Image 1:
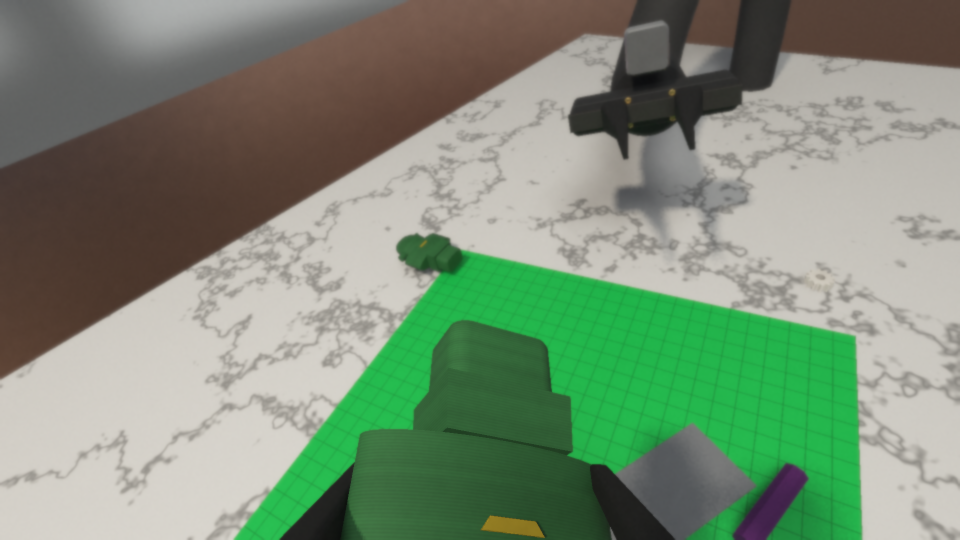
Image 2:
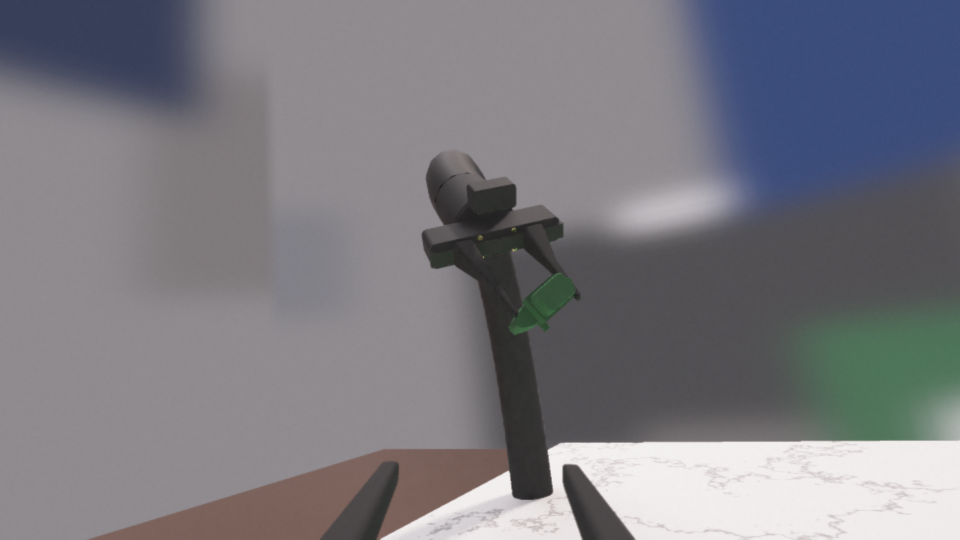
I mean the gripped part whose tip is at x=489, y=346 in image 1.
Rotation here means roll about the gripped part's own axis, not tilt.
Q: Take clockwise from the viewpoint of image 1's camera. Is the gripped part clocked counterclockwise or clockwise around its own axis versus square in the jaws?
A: Clockwise
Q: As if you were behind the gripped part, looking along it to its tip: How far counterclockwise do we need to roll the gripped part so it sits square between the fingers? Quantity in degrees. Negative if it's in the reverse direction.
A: 24
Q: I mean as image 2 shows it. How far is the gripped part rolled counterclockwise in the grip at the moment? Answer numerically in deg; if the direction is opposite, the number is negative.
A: 24
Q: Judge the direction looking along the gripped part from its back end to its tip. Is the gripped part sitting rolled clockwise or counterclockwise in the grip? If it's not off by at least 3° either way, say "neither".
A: Clockwise
